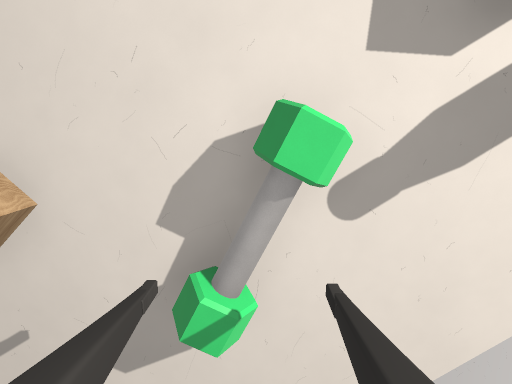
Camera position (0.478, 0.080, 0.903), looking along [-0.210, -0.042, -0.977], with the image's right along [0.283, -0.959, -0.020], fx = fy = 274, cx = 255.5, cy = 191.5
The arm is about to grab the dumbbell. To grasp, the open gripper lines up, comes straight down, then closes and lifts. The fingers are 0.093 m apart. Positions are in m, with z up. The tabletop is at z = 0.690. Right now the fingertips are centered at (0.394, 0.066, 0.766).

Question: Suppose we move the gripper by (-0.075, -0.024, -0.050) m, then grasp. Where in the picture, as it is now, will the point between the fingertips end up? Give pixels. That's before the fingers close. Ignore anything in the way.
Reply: (248, 342)

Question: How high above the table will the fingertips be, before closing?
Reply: 0.026 m

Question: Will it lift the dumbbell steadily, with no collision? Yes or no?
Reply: No

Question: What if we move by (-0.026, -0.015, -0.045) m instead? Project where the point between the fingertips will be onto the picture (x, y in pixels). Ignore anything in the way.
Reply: (255, 289)

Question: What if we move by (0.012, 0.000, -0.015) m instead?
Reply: (248, 256)

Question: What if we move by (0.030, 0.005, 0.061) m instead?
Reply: (236, 310)

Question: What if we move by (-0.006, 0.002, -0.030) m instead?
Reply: (238, 269)
